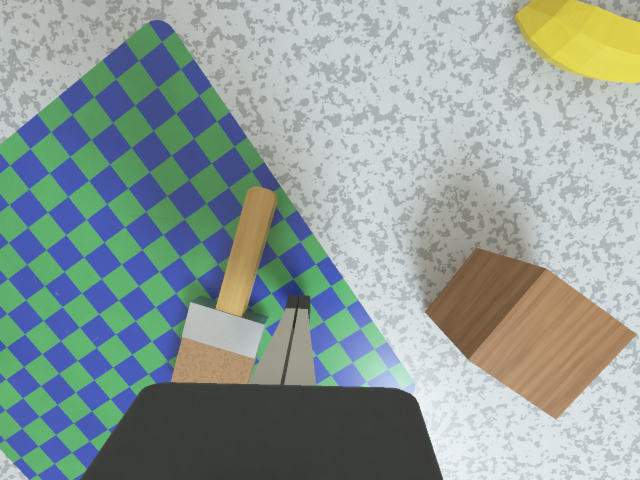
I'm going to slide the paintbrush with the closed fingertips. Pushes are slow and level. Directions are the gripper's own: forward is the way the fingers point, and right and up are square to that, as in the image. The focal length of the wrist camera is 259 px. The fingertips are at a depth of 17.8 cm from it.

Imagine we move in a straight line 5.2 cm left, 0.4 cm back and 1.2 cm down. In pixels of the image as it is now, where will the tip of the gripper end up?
(224, 318)

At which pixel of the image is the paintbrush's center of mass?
(228, 319)

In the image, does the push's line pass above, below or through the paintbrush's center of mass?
Through it

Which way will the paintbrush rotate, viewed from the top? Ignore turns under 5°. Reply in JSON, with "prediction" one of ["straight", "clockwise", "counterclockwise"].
{"prediction": "straight"}
